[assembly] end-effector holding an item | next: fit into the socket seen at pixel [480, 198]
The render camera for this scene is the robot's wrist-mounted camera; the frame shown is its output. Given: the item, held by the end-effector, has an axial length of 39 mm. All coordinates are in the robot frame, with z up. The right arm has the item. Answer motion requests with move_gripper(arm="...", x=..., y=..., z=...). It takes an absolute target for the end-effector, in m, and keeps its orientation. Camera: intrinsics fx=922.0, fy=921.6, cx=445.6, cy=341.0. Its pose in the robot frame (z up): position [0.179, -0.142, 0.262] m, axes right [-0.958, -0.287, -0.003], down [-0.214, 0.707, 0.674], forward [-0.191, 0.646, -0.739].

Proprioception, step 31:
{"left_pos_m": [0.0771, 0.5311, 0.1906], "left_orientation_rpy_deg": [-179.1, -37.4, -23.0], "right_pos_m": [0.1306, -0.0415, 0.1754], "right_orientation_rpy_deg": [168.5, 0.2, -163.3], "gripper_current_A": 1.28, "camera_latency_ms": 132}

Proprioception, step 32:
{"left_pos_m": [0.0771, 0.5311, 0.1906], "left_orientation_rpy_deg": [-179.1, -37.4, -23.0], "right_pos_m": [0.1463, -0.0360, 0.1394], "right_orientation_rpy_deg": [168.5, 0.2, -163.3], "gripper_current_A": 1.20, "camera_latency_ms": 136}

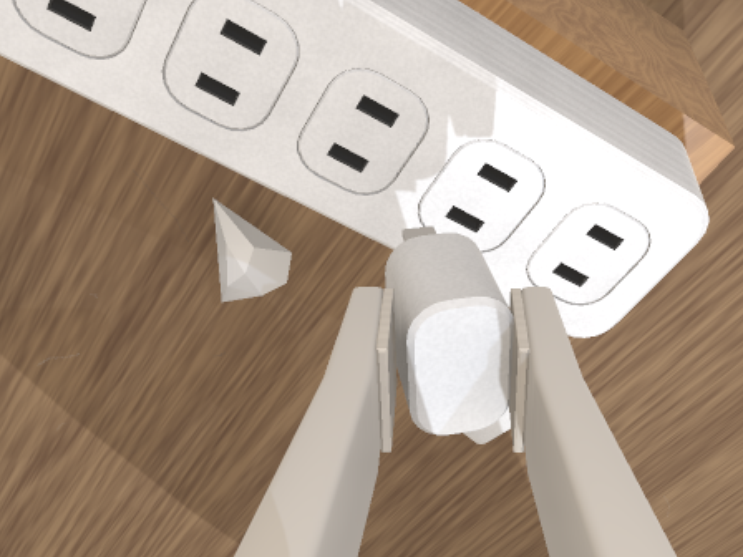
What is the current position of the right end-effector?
[0.1463, -0.0360, 0.1394]
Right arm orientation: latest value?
[168.5, 0.2, -163.3]
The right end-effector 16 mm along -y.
move_gripper(arm="right", x=0.1463, y=-0.0520, z=0.1394)
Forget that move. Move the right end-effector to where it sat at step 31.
move_gripper(arm="right", x=0.1306, y=-0.0415, z=0.1754)
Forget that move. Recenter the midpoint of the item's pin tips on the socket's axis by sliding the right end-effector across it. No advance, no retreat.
move_gripper(arm="right", x=0.1341, y=-0.0407, z=0.1394)
